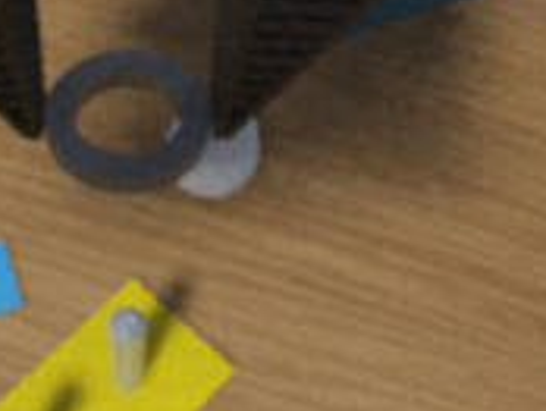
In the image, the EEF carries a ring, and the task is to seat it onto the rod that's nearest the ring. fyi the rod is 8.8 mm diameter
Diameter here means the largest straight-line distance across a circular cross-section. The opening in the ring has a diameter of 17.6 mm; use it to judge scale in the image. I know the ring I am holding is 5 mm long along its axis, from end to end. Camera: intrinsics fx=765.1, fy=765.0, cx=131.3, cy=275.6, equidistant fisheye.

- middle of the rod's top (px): (128, 320)
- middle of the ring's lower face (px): (127, 127)
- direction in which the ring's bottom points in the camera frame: [0.00, 0.45, 0.89]
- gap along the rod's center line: 65.2 mm
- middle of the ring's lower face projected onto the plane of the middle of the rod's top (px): (128, 288)
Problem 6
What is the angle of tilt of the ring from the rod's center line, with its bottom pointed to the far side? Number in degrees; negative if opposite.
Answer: -2
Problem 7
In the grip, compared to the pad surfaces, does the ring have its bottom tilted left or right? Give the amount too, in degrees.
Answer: 0°
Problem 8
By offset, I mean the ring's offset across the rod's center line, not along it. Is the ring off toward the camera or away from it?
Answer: away
